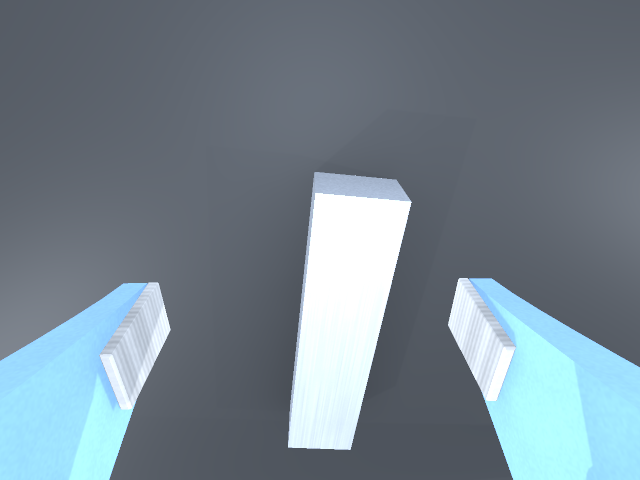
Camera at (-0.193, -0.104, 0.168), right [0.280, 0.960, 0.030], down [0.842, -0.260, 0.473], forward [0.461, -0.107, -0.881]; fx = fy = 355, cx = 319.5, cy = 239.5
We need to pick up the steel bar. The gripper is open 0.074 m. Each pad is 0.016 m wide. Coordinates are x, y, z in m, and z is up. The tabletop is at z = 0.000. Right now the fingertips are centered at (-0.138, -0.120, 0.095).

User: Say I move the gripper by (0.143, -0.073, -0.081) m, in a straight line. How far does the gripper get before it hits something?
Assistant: About 0.147 m
